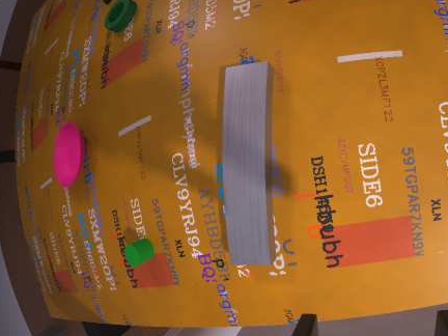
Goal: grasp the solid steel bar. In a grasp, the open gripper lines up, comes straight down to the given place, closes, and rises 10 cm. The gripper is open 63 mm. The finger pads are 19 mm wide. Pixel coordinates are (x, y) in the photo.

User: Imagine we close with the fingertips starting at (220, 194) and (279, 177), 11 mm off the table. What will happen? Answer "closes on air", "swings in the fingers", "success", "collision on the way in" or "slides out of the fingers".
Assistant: swings in the fingers
